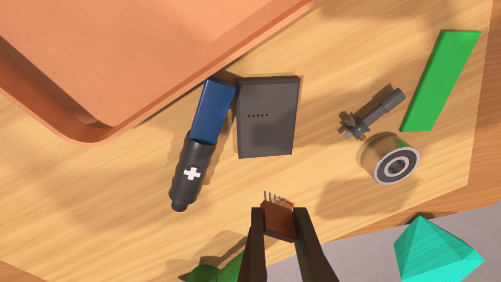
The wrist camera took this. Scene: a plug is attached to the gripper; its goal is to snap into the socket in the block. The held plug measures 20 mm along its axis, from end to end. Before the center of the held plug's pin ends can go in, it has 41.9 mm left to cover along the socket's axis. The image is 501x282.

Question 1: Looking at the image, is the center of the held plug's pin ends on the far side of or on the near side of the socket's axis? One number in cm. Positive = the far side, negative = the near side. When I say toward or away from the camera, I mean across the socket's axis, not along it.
+1.9
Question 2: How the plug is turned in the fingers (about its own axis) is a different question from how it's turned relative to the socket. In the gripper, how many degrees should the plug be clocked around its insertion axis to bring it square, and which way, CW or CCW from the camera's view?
28.0° CCW
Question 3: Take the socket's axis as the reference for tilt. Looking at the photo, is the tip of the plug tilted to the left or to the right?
To the right.
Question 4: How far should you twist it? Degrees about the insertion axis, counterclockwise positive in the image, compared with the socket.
+28.0
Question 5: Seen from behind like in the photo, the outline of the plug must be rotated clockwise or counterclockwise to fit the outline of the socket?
counterclockwise
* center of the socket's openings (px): [258, 115]
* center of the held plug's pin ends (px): [274, 195]
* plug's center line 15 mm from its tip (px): [278, 224]
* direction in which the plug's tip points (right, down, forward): [0.00, -0.57, 0.82]
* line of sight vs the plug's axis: 48.8°
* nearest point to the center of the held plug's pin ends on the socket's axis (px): [275, 158]
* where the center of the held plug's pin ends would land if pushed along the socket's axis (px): [258, 145]
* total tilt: 8.6°
